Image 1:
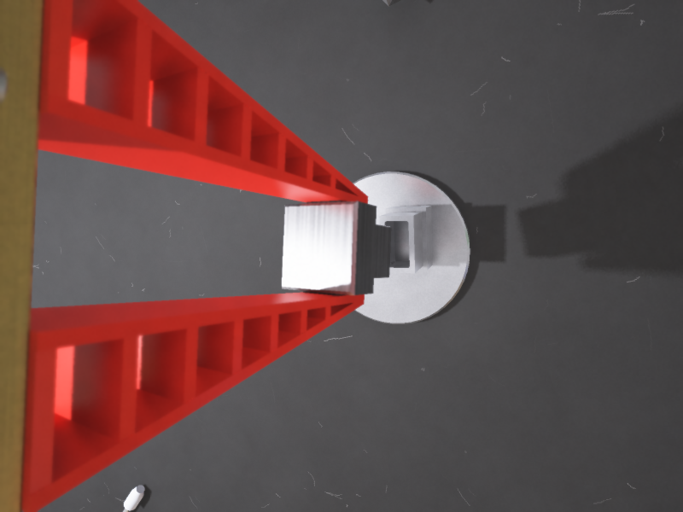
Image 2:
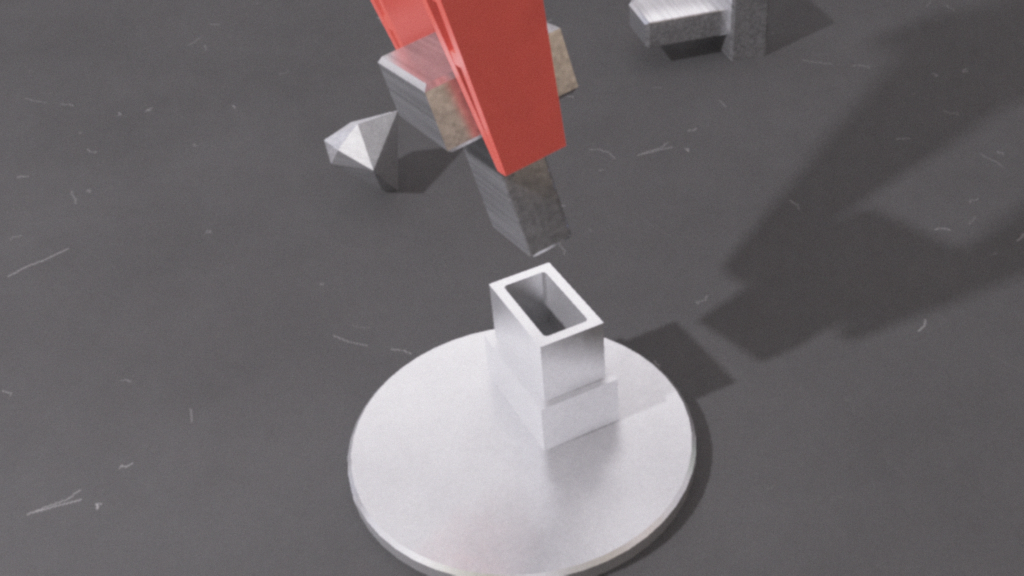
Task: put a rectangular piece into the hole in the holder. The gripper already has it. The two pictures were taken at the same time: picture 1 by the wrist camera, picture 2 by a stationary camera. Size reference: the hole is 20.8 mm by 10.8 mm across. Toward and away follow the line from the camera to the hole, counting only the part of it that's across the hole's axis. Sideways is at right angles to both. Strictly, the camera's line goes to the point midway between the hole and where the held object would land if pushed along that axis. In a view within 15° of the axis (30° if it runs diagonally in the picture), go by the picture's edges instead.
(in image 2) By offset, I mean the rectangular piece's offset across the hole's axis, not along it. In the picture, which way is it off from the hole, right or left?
left
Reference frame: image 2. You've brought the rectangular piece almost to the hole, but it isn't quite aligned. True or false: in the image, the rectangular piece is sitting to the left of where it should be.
True
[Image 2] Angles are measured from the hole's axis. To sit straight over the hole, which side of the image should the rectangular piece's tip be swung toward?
Left
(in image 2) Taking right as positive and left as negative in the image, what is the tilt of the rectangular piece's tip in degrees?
13°
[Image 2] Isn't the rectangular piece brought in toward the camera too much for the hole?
Yes
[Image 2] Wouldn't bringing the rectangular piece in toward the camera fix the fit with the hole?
No
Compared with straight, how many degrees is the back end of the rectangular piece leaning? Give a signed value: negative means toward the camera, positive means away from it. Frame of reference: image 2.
+7°
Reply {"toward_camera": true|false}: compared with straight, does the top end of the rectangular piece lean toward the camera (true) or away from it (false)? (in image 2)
{"toward_camera": false}
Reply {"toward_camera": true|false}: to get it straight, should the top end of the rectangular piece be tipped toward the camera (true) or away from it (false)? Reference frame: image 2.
{"toward_camera": true}
